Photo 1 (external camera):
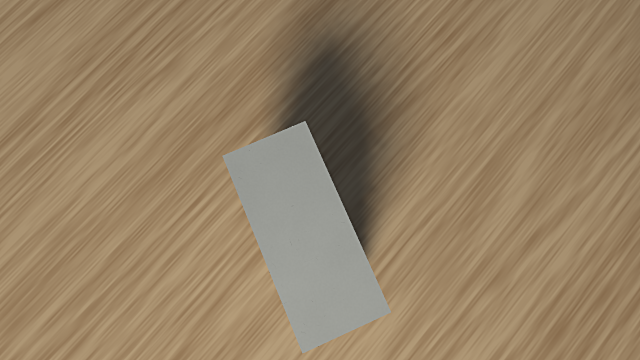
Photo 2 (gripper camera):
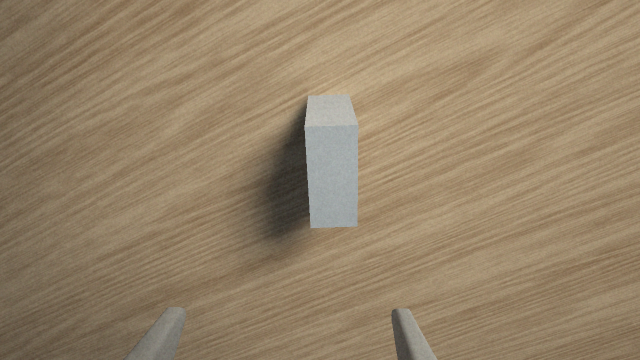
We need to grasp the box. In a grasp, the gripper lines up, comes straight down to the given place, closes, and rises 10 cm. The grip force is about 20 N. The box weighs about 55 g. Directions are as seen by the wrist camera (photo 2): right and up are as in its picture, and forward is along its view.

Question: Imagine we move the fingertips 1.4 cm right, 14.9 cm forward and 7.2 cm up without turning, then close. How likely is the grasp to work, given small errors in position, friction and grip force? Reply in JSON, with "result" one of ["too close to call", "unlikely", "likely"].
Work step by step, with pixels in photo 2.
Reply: Open fingertips: (276, 145) and (371, 146)
Their height above the table: 4.8 cm
Way in: clear.
The fingers overlap it by 3.6 cm from their tips.
Width at the pads: 3.6 cm
Once gripped, the pads press on it head-on.
Weight: about 55 g
Center of mass: (331, 156), 1.1 cm horizontally from the middle of where it's gripped
The pads can hold that.
Answer: {"result": "likely"}

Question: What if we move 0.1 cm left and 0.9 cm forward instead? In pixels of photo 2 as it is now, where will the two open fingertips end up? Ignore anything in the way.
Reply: (191, 303) and (383, 304)

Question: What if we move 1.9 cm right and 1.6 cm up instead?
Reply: (241, 266) and (446, 268)

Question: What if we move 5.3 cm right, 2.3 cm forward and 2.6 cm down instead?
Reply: (334, 354) and (508, 355)

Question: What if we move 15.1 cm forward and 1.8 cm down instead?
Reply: (258, 263) and (352, 264)

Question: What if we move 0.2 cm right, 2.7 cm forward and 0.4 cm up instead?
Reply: (215, 278) and (384, 280)

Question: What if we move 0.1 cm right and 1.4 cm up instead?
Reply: (187, 271) and (392, 272)

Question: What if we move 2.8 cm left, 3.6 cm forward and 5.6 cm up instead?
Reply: (153, 158) and (314, 159)
